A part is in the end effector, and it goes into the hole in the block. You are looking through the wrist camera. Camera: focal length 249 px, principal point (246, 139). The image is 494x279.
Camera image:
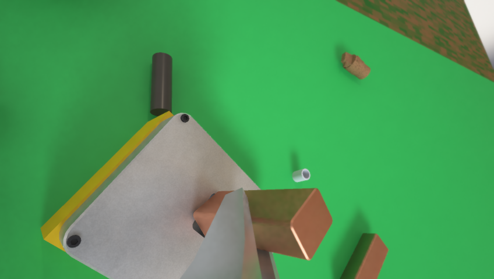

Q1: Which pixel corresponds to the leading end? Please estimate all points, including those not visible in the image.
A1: (213, 213)
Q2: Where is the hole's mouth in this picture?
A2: (213, 217)
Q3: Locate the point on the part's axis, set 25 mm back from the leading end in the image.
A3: (237, 215)
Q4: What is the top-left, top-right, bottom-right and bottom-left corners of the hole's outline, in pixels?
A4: (213, 191), (232, 209), (212, 244), (190, 226)
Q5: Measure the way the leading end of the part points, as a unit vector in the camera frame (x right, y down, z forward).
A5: [-0.66, 0.17, 0.74]
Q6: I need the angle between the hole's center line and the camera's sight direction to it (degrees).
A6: 33.8
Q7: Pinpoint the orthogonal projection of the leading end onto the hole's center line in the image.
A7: (213, 217)
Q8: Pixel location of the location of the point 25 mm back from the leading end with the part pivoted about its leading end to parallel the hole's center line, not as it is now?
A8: (237, 217)
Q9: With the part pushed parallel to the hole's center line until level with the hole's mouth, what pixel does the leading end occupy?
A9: (212, 213)
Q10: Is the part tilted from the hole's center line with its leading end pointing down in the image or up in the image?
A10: Down
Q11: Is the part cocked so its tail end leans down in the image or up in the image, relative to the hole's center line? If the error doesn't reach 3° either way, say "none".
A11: none
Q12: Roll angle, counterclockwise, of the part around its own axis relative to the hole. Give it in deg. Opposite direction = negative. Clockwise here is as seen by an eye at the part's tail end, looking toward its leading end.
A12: -18.0
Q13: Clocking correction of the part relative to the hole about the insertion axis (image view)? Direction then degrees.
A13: CCW 18.0 deg
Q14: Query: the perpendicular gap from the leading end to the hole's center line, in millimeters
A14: 2.5
